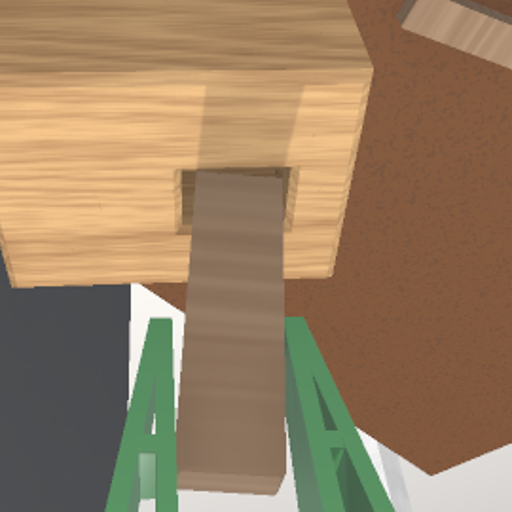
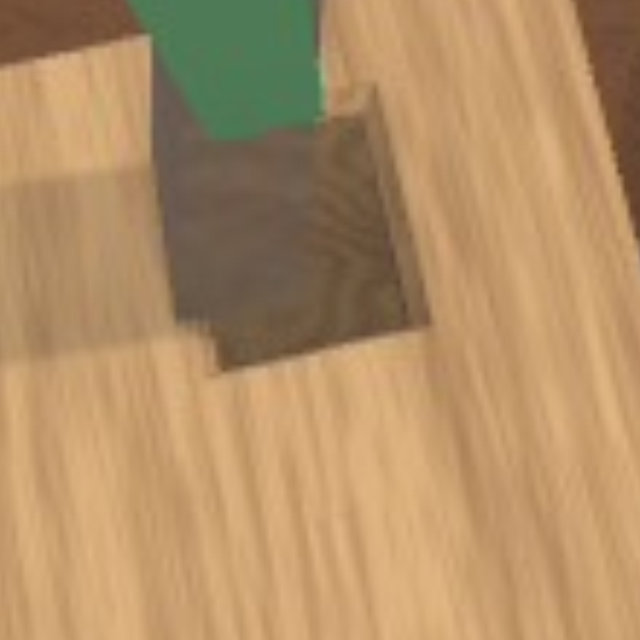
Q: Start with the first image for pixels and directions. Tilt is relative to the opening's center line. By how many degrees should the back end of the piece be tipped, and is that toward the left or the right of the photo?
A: 7°, toward the right.
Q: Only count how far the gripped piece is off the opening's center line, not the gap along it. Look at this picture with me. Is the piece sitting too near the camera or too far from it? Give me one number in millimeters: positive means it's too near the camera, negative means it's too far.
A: +4 mm
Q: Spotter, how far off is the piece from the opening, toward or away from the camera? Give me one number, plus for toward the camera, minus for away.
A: +4 mm
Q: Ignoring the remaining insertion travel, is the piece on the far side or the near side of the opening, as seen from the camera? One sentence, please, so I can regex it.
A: It is on the near side.
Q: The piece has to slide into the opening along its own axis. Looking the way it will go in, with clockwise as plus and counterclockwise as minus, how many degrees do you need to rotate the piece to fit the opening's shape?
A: -3°
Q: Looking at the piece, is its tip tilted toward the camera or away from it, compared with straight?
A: toward
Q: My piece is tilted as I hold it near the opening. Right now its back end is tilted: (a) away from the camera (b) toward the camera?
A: a
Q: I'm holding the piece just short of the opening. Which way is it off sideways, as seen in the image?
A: Right.
